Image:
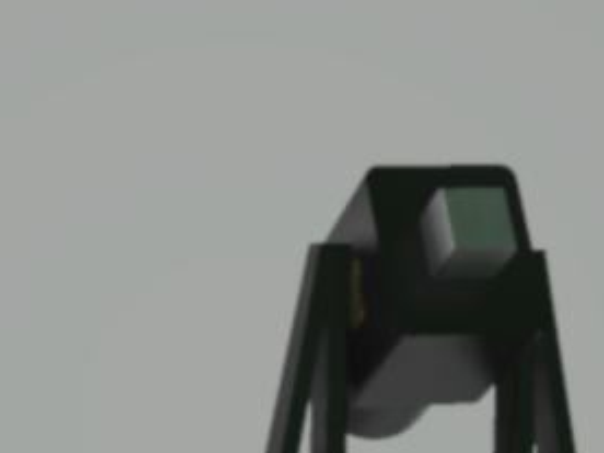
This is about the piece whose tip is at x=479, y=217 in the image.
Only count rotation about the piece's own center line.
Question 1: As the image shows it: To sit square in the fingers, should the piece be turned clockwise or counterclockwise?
Clockwise
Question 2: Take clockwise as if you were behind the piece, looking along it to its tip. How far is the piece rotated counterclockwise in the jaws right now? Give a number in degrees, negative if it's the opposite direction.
-4.7
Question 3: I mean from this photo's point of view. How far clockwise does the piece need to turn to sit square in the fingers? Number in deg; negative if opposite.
4.7
